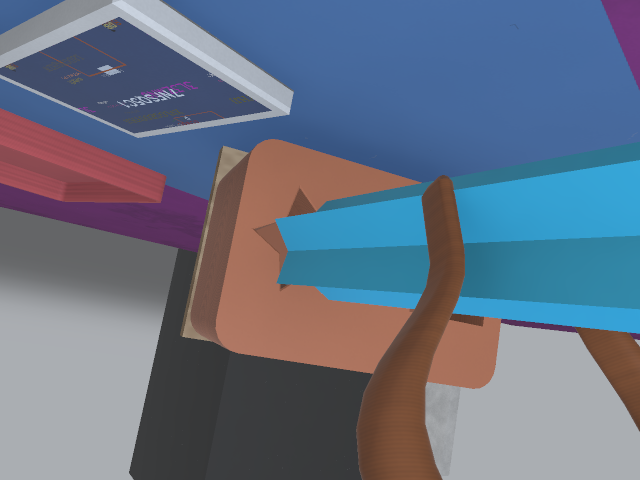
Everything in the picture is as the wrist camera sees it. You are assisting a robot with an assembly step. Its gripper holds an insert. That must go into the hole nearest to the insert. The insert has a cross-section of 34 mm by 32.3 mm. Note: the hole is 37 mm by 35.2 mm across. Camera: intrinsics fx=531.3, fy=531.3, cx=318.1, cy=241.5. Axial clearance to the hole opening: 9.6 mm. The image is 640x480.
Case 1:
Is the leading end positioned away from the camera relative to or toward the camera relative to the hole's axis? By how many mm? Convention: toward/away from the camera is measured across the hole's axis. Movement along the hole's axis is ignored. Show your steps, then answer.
Leading end at (313, 250), hole at (306, 241)
Gap along the axis ≈ 9.6 mm
Pushed straight in, it lands at (303, 252)
Its miss has a component of 4.8 px toward the camera
Scale that way ≈ 2.63 px/mm
Offset = 4.8 / 2.63 = 1.8 mm
Answer: 1.8 mm toward
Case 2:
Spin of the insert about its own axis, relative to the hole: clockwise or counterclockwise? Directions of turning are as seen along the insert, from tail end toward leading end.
Clockwise
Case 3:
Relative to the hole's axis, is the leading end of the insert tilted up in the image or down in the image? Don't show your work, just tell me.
Up
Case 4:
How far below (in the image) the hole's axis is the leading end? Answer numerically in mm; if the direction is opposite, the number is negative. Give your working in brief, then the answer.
Leading end at (313, 250), hole at (306, 241)
Gap along the axis ≈ 9.6 mm
Pushed straight in, it lands at (303, 252)
Its miss has a component of 10.4 px down in the image
Scale that way ≈ 2.8 px/mm
Offset = 10.4 / 2.8 = 3.7 mm
Answer: 3.7
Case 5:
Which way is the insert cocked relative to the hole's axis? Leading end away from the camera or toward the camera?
Toward
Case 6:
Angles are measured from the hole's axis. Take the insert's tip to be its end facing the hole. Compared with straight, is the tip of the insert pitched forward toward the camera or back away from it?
The tip is pitched forward toward the camera.
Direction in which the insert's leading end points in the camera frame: [-0.52, 0.04, 0.85]
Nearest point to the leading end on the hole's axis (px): (316, 238)
